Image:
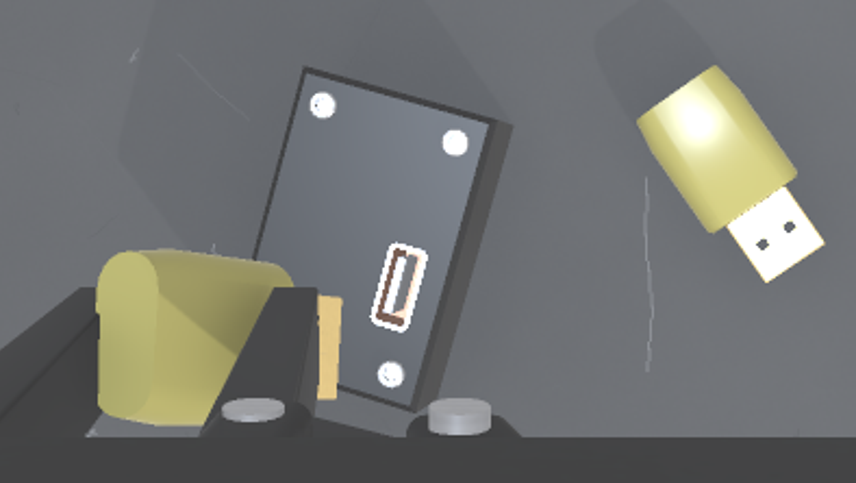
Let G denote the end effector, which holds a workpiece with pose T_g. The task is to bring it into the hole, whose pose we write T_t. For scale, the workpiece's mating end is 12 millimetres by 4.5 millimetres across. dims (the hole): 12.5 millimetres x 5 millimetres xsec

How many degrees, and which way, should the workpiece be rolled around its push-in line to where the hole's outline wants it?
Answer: 15.1° clockwise.
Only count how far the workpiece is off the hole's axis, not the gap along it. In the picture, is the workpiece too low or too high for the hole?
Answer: It's too low in the picture.
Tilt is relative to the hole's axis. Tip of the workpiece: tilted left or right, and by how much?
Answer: Right by 20.3°
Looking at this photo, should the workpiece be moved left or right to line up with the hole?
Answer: It should be moved left.
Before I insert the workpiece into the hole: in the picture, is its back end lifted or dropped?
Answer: Lifted
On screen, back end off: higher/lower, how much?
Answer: Higher, 6.7°
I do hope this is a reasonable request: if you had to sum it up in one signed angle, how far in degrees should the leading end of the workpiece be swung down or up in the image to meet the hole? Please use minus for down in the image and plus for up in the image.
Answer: +6.7°
